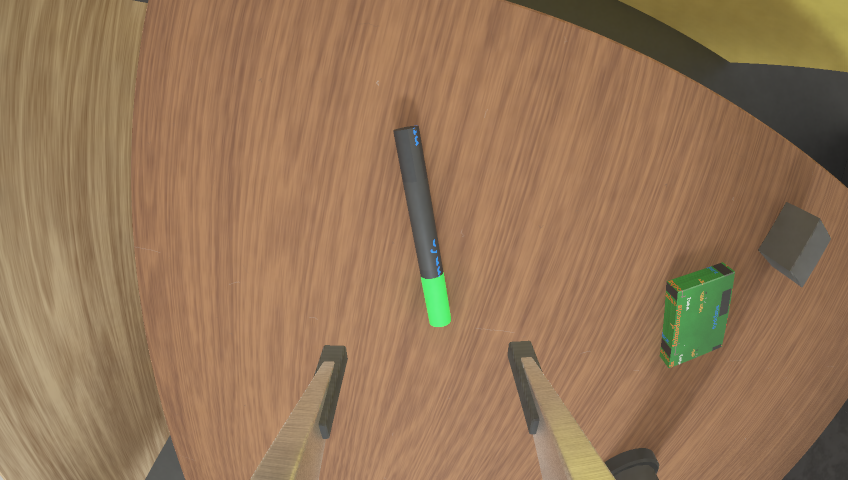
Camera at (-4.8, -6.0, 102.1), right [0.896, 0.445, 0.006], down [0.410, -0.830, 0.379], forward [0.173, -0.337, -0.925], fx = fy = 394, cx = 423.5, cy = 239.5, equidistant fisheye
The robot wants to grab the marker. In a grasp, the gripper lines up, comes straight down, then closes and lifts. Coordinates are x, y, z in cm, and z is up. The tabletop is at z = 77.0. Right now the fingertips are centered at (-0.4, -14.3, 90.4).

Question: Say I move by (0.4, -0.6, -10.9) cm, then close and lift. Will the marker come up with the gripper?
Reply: No

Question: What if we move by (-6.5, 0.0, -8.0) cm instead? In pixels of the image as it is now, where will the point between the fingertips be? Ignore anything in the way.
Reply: (317, 212)

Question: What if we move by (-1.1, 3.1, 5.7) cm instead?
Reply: (447, 400)

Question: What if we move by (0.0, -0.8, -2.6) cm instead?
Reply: (418, 328)

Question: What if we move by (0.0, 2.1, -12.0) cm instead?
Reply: (439, 207)

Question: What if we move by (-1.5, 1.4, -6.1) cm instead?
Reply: (410, 241)

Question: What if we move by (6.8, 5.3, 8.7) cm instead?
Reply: (773, 478)

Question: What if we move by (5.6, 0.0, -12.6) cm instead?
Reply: (496, 264)

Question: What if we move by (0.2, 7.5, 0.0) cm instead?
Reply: (539, 176)
